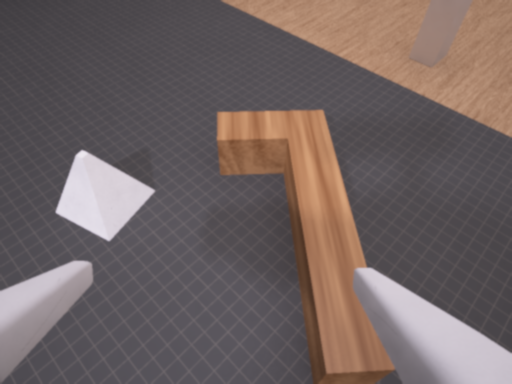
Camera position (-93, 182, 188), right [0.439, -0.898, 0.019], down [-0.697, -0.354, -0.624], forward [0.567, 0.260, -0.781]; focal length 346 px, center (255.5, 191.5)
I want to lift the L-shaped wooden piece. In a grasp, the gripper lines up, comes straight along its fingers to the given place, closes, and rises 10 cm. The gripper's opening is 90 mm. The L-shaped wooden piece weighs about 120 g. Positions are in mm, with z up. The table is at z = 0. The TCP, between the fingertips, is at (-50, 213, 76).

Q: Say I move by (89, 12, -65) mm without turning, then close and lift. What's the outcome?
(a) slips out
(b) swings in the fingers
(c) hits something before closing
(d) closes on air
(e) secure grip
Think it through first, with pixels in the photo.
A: Open fingertips: (210, 194) and (349, 198)
Their height above the table: 11 mm
Way in: clear.
The fingers overlap it by 41 mm from their tips.
Width at the pads: 27 mm
Once gripped, the pads press on it head-on.
Weight: about 120 g
Center of mass: (302, 203)
The pads can hold that.
Answer: e

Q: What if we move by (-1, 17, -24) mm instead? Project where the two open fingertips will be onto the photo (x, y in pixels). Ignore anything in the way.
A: (79, 284) and (298, 289)

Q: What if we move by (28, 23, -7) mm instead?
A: (103, 201) and (315, 206)

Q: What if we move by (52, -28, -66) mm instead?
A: (237, 268) and (398, 272)

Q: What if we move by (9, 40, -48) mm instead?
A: (77, 266) and (257, 271)
